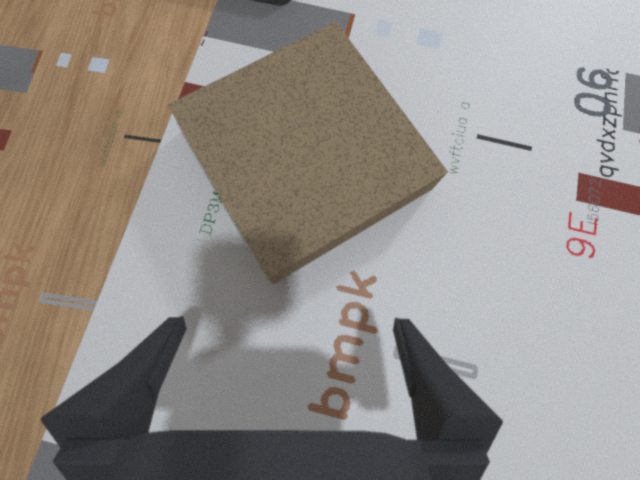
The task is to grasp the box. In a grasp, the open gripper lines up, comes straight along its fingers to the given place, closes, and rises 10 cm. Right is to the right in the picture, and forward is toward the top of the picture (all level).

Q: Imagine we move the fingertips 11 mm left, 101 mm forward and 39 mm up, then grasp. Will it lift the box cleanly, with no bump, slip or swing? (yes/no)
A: no

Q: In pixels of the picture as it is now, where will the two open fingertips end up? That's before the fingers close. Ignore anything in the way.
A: (139, 19) and (373, 22)
